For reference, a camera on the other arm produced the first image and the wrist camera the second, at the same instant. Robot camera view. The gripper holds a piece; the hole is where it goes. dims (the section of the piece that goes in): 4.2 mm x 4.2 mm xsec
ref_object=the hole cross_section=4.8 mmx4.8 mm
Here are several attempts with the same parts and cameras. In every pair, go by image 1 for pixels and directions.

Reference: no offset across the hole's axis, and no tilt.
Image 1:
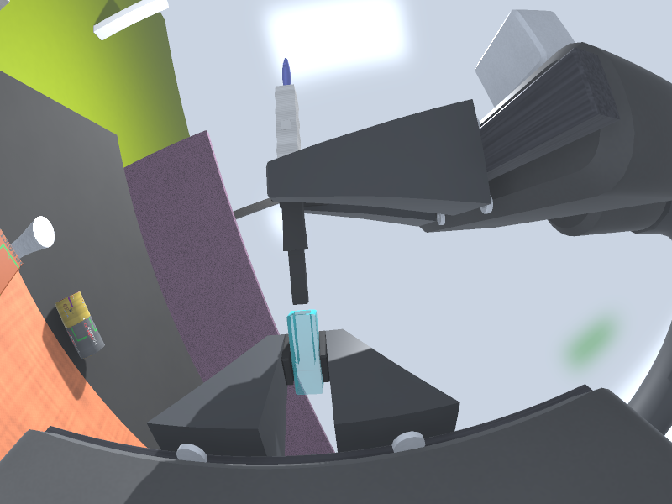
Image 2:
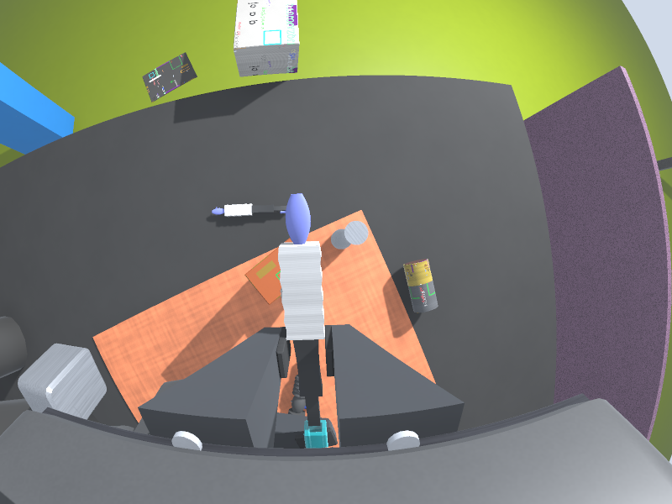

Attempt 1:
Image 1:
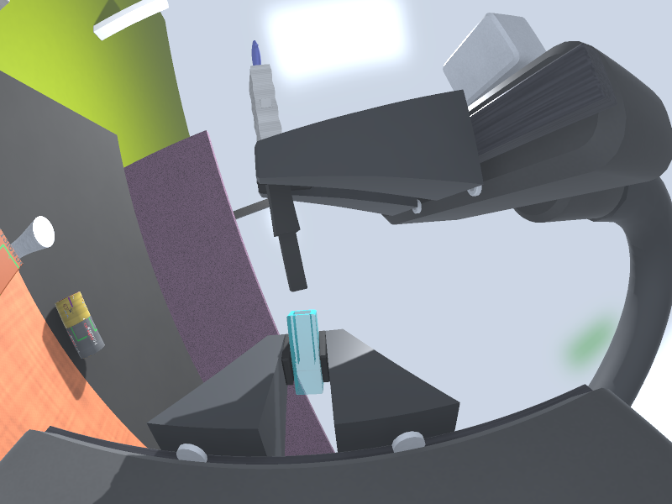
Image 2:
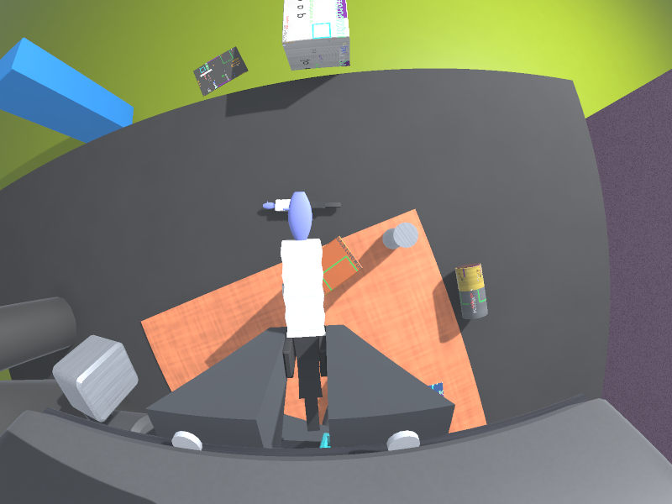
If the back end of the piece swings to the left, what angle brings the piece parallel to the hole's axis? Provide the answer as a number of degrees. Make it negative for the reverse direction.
-7
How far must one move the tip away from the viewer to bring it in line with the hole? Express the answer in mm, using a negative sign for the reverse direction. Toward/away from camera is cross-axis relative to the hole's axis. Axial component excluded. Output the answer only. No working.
6.1
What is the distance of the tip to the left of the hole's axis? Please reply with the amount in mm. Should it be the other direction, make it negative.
0.3
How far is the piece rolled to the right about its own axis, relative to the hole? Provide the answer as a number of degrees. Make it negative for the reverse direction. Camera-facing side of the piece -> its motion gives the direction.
16

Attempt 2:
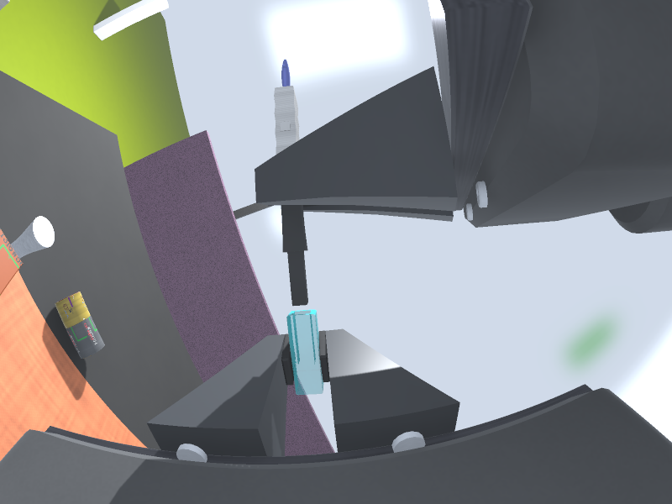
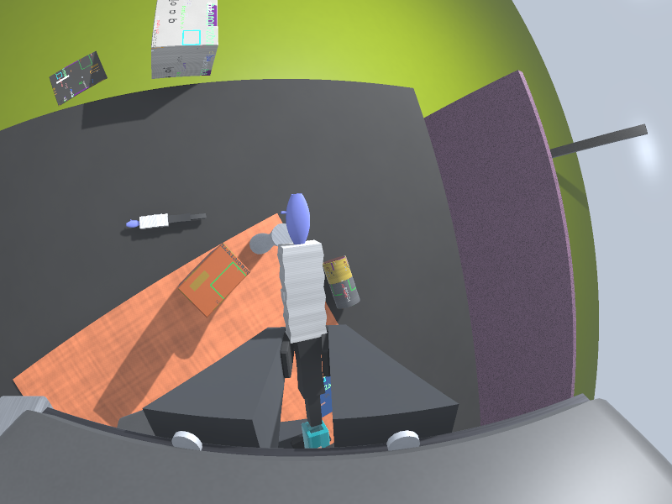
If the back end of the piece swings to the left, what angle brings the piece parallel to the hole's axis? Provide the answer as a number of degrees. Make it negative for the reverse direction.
0
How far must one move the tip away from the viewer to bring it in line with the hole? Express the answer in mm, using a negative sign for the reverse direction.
-0.2
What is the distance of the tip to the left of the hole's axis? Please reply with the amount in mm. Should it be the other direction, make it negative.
0.2
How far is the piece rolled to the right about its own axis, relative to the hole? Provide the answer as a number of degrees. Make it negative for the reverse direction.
0
